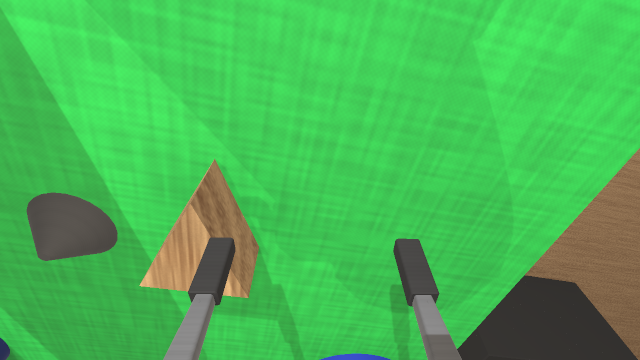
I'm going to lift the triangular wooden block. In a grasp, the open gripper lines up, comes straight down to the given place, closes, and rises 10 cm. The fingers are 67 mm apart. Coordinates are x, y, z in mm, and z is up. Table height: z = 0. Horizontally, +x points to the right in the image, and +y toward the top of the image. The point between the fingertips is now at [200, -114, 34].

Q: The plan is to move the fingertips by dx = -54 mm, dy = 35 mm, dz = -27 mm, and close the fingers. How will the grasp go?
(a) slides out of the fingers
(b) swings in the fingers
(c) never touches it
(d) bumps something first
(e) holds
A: c

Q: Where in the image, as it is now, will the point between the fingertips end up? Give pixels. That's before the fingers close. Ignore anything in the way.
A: [189, 142]

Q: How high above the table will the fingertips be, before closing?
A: 8 mm
